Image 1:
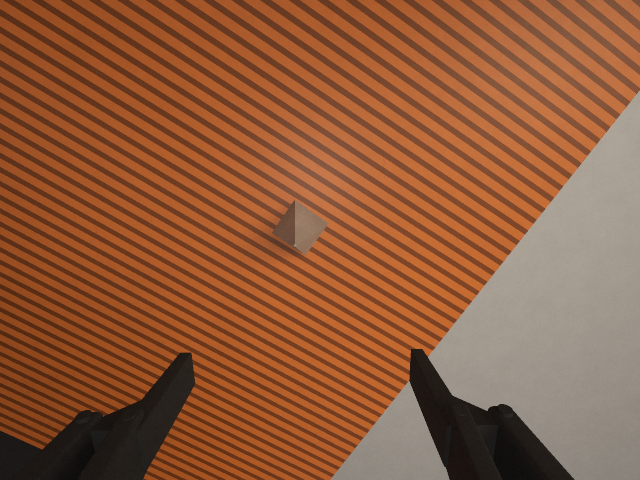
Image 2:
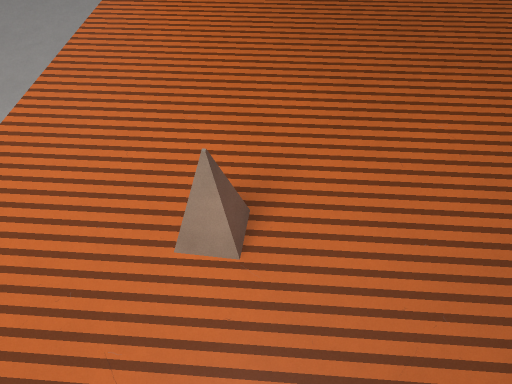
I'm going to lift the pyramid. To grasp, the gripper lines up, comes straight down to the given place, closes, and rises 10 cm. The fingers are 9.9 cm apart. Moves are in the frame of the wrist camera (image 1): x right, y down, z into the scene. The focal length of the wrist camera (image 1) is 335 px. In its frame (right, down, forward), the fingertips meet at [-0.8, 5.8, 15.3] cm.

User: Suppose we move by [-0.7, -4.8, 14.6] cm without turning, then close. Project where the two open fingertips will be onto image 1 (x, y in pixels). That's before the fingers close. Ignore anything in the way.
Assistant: [247, 252] and [358, 250]

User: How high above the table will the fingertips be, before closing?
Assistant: 4.4 cm

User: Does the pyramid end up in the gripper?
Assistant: No
